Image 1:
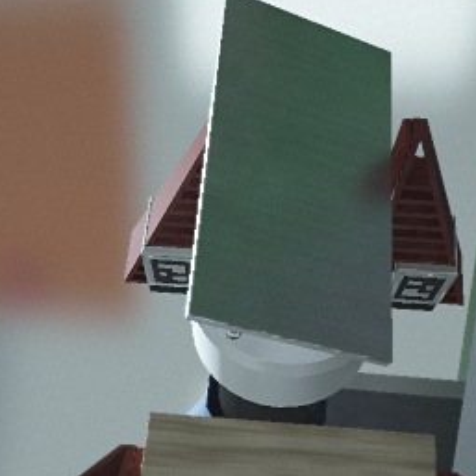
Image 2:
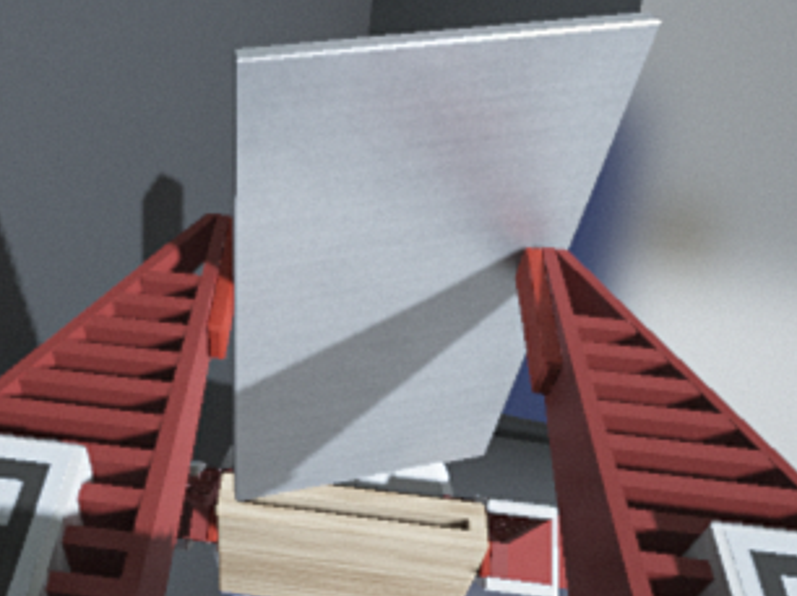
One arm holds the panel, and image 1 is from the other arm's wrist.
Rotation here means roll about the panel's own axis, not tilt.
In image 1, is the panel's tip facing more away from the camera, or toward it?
toward

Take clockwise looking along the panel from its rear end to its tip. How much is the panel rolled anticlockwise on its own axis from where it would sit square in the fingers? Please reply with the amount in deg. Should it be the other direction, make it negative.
18

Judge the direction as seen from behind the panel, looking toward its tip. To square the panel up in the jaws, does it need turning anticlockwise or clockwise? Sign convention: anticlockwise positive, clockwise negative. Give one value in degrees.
-18
